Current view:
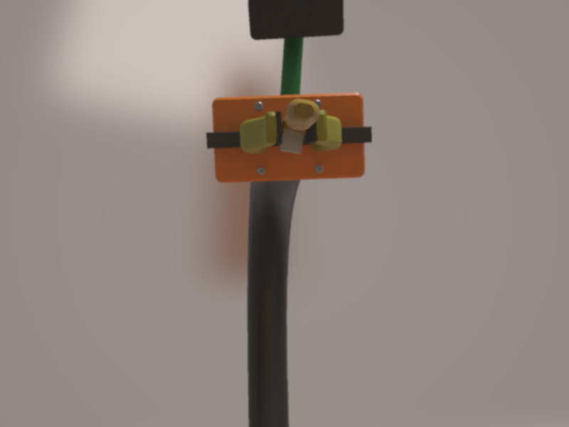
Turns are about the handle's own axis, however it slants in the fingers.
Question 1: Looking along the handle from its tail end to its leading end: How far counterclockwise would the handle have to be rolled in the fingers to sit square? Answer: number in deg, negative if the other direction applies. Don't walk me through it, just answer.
-12

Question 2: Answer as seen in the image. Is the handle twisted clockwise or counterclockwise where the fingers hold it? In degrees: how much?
12 deg clockwise
